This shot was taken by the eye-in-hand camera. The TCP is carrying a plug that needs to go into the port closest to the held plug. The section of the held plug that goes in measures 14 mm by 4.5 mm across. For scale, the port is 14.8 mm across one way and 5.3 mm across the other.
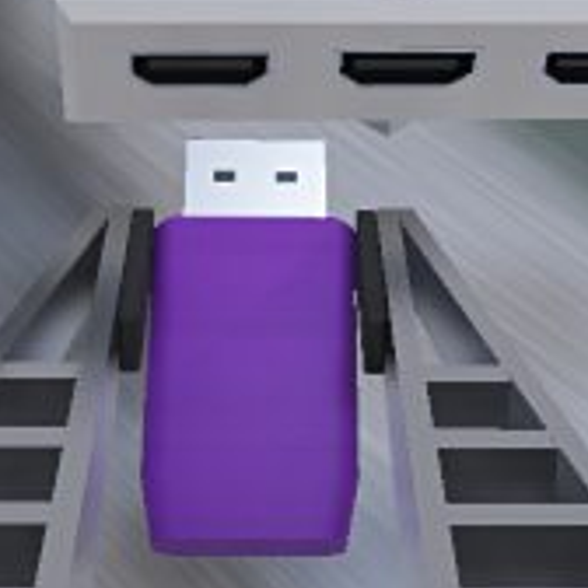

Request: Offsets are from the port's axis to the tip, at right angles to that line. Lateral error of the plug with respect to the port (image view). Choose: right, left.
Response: Right
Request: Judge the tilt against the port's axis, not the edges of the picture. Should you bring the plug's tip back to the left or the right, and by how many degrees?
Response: The left, 2.3°
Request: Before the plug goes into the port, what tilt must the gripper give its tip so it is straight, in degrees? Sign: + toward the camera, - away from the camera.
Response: -11.8°
